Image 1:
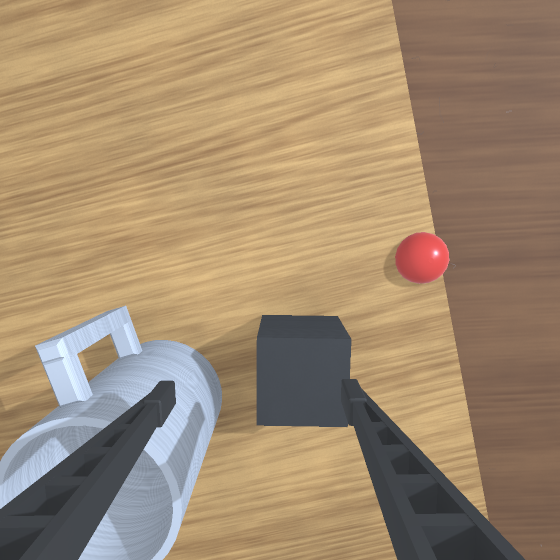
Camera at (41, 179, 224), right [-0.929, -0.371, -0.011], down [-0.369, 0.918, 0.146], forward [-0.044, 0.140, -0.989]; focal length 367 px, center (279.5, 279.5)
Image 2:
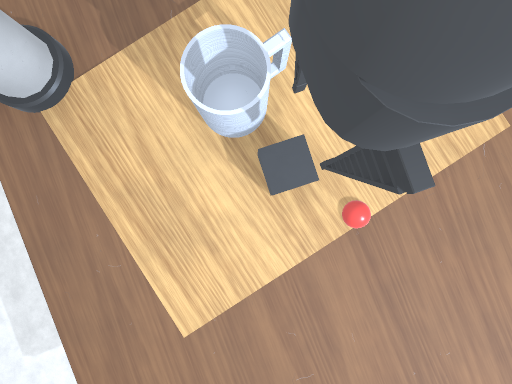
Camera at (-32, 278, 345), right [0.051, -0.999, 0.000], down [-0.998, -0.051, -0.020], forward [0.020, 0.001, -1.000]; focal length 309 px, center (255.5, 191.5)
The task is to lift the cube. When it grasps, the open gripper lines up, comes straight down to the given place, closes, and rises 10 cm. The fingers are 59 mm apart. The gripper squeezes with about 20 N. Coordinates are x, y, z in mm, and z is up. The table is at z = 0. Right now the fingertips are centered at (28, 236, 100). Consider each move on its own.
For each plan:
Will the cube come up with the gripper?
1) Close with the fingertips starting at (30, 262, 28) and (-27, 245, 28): Yes.
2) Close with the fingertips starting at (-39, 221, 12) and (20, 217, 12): No.
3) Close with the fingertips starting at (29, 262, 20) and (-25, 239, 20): Yes.
